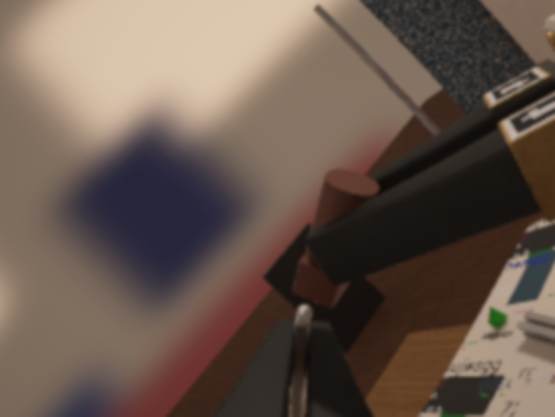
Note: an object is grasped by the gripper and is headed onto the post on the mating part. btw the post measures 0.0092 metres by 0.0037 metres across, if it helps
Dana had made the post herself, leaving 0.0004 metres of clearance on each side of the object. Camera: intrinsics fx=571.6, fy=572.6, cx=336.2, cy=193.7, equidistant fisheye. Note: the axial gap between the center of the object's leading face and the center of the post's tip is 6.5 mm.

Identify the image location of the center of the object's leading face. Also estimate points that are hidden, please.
[322, 285]

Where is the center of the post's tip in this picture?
[303, 313]

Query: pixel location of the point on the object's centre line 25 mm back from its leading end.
[347, 199]

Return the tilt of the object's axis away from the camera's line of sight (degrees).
57°

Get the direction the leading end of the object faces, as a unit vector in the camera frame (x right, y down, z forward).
[-0.24, 0.88, 0.41]

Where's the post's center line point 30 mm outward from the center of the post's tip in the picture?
[311, 202]

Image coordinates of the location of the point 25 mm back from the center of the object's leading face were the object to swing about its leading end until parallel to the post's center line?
[330, 193]

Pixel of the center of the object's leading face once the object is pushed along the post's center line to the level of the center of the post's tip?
[320, 307]

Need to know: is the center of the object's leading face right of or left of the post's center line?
Right

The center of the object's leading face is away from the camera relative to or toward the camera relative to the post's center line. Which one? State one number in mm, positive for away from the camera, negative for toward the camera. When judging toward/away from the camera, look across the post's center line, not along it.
3

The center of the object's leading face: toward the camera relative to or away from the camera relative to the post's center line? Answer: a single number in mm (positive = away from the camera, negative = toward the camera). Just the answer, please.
3

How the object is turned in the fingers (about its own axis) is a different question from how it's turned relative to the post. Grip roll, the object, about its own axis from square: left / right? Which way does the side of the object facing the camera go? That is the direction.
Left

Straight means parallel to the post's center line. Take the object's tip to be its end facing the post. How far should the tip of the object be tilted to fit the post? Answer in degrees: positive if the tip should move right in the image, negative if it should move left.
+9°

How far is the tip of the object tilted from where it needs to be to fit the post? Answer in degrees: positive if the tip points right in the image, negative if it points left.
-9°

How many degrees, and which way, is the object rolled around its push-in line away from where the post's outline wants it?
15° clockwise.

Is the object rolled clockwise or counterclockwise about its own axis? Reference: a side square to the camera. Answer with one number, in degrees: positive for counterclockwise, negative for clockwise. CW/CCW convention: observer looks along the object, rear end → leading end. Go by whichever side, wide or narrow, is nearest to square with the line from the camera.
-12
